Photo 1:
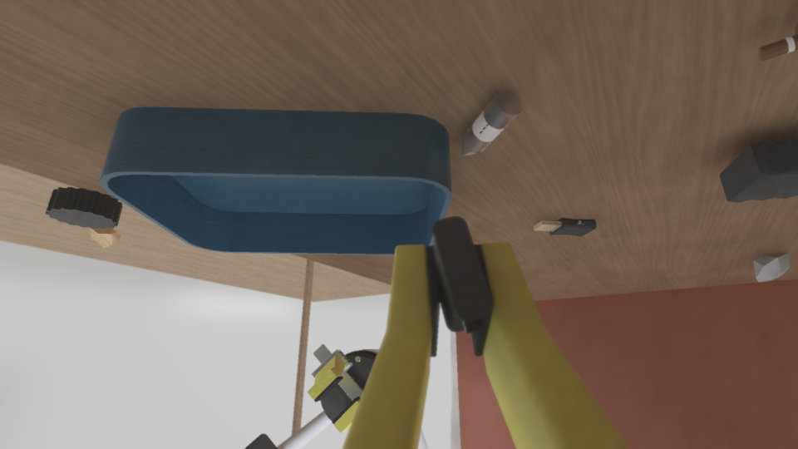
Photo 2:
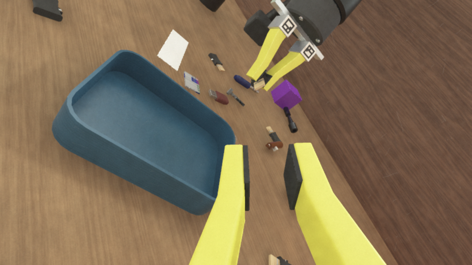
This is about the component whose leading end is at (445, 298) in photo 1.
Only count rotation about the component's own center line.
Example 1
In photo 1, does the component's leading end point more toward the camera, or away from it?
Away

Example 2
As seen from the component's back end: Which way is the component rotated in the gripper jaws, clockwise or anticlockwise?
Anticlockwise

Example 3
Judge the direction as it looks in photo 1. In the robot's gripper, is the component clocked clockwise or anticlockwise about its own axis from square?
Anticlockwise

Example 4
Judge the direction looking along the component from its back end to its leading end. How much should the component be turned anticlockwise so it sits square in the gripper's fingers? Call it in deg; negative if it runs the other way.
-12

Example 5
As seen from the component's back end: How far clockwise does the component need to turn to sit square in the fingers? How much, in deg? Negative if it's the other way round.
12
